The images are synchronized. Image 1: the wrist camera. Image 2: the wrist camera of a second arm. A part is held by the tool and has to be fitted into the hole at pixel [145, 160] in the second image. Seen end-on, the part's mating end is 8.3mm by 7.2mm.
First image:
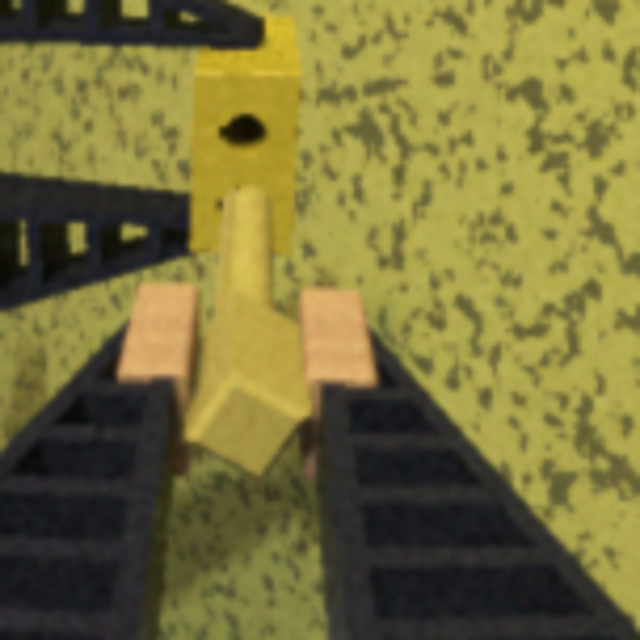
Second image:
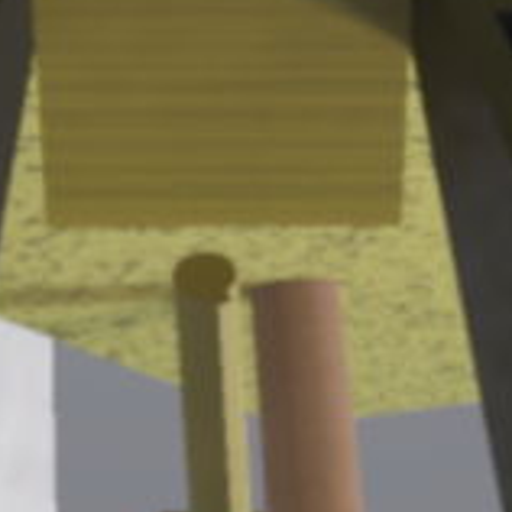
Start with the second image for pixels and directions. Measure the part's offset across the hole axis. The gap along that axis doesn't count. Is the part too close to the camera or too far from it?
Too far
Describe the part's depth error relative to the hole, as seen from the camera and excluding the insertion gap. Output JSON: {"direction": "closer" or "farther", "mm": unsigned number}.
{"direction": "farther", "mm": 1.1}
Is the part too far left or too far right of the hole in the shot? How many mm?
Right, 6.1 mm
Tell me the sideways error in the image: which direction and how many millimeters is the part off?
Right, 6.1 mm
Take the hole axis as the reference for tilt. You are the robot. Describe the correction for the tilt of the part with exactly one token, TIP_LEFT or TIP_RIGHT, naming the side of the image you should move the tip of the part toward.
TIP_RIGHT
